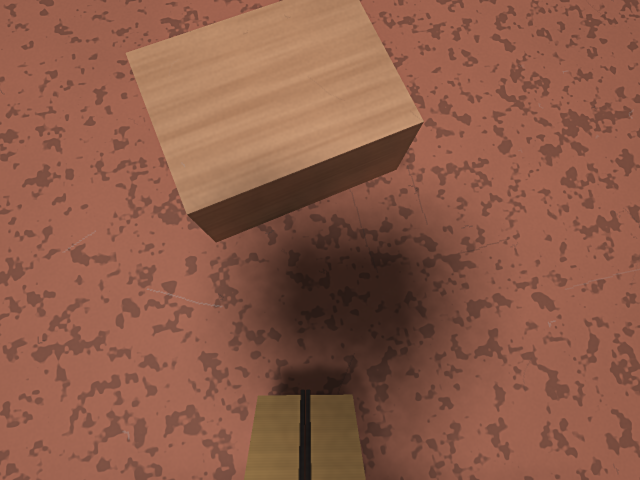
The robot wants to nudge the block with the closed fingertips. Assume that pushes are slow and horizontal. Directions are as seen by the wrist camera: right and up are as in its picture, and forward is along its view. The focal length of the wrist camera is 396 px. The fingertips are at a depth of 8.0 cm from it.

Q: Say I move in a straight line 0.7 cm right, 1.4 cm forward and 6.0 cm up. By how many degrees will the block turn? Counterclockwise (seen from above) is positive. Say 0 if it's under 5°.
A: 17
